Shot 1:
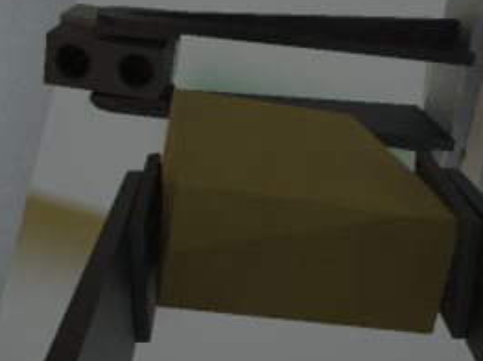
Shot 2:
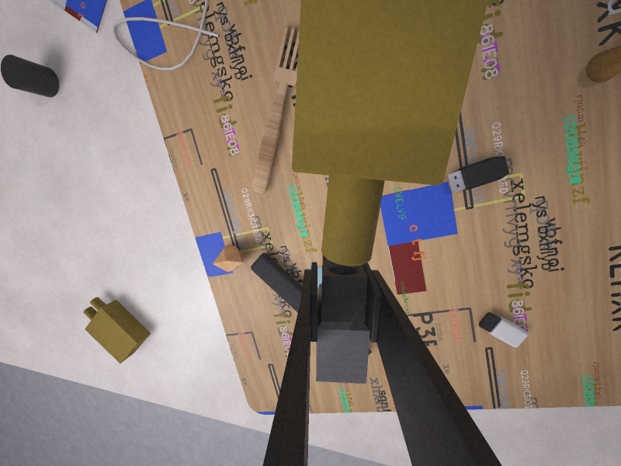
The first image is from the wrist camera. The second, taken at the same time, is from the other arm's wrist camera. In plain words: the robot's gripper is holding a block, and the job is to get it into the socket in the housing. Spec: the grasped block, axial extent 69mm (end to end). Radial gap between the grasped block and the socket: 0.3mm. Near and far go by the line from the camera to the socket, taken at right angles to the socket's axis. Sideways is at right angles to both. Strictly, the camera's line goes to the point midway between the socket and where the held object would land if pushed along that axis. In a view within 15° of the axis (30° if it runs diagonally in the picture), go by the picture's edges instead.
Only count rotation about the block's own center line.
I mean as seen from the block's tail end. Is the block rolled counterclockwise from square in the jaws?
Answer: no

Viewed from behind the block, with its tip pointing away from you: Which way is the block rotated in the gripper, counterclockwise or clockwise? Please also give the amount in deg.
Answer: 11° clockwise
